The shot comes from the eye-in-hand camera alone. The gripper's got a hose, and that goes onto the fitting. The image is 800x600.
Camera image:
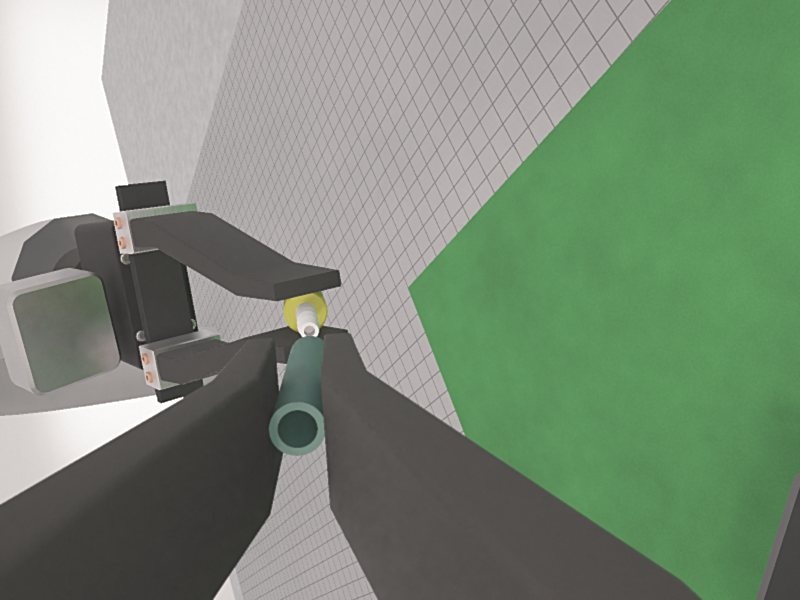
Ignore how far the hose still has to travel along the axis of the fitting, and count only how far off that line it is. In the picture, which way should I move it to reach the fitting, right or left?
right
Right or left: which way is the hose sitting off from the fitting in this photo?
left
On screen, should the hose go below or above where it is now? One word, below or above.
above
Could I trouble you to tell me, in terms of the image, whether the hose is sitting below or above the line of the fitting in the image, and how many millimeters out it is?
Below, 0.7 mm
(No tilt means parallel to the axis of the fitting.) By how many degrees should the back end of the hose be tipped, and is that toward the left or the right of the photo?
4.6°, toward the right.
